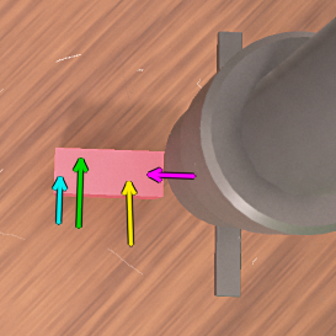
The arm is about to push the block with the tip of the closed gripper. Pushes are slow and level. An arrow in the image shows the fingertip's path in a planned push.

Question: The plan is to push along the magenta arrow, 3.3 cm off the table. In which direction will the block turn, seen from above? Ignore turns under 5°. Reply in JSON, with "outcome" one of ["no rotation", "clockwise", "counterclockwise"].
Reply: {"outcome": "no rotation"}

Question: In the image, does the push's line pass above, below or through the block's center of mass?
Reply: Through it

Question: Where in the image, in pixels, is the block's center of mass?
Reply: (106, 174)

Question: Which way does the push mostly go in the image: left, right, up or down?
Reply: left
